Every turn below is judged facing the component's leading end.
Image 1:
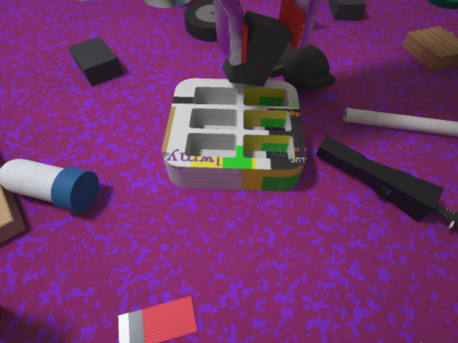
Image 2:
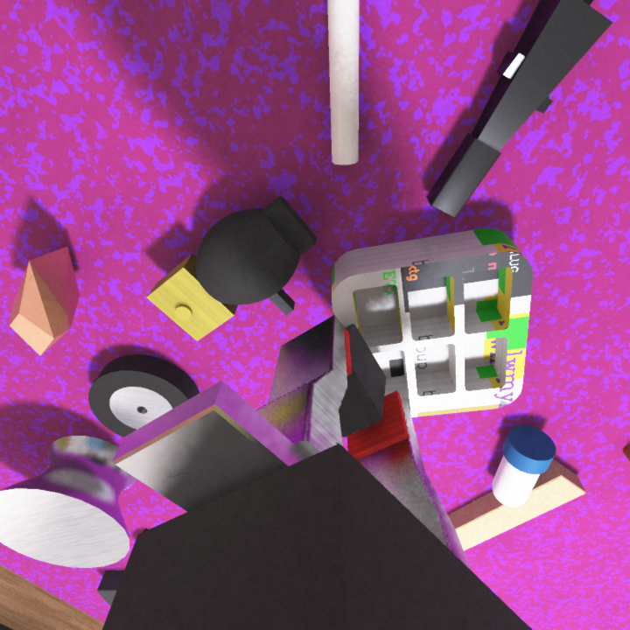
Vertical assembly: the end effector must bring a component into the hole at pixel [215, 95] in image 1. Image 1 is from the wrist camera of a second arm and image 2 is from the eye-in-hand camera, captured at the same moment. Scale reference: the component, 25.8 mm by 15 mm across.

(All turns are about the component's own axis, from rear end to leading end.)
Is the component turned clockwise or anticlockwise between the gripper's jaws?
anticlockwise
